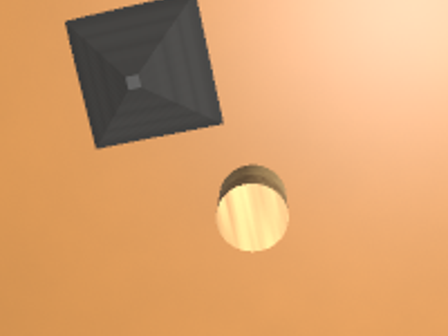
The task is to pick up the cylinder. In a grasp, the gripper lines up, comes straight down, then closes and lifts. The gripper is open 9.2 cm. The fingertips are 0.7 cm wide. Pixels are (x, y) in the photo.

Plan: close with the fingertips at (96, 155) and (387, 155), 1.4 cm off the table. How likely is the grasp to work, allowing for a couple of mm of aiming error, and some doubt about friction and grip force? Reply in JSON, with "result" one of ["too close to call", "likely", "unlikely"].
{"result": "unlikely"}
